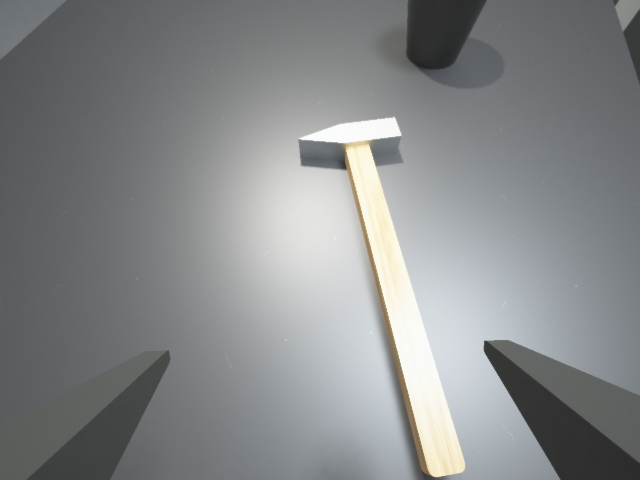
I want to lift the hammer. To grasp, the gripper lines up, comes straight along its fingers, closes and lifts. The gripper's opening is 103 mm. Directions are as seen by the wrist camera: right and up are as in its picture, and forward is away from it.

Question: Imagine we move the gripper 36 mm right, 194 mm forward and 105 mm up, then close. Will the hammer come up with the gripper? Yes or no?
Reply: Yes
